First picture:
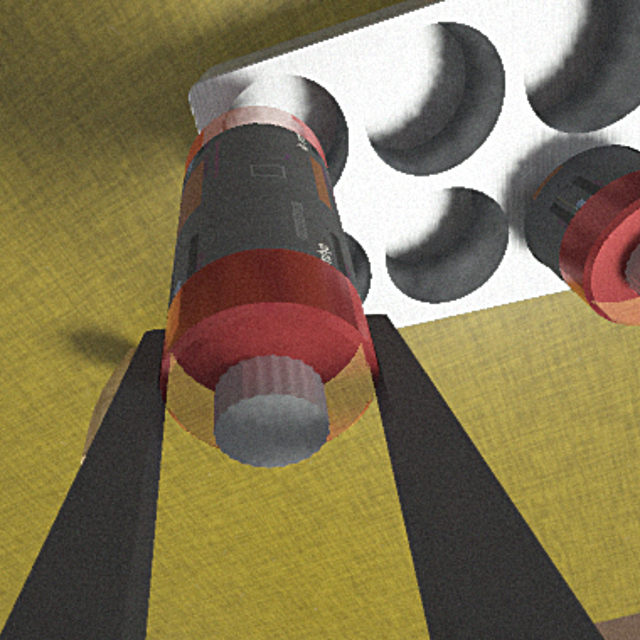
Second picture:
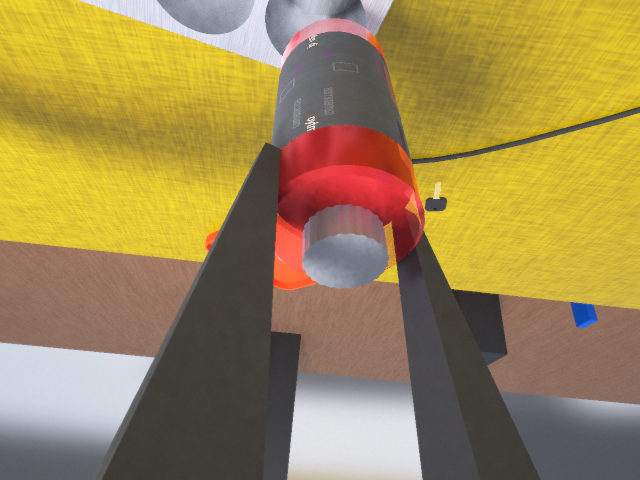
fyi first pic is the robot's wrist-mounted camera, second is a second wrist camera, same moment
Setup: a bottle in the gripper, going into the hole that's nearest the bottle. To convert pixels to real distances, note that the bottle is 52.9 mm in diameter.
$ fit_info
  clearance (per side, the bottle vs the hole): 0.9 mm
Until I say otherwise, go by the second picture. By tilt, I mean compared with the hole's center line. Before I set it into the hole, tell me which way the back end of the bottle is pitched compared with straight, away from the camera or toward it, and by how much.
Toward the camera by 12°

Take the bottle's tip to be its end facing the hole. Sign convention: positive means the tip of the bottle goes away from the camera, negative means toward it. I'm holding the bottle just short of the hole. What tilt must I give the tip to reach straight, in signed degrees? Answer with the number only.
-12

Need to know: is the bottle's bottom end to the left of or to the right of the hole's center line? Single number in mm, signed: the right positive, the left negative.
11.5

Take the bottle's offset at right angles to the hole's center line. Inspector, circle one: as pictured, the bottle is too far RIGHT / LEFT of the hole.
Right

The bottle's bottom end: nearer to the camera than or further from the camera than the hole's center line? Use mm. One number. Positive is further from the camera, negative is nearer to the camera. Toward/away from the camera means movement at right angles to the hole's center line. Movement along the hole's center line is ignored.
2.3

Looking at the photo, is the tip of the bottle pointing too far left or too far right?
It's pointing too far left.

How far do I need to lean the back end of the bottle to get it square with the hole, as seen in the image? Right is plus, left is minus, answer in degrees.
-3°

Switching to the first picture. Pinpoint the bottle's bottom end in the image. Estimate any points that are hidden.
(255, 178)

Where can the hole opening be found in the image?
(283, 149)

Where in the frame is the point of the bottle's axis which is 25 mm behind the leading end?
(257, 211)

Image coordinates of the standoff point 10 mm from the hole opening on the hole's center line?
(284, 154)

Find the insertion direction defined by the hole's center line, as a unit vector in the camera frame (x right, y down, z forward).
[0.05, -0.58, 0.82]

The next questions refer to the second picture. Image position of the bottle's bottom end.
(333, 72)

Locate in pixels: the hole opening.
(315, 26)

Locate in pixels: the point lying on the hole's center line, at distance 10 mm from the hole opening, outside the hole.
(314, 37)

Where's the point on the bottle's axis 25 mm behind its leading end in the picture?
(334, 97)

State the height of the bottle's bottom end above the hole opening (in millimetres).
32.7

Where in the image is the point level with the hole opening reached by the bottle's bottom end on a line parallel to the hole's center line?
(336, 33)

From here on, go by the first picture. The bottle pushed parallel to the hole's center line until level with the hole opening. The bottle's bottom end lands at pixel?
(256, 158)
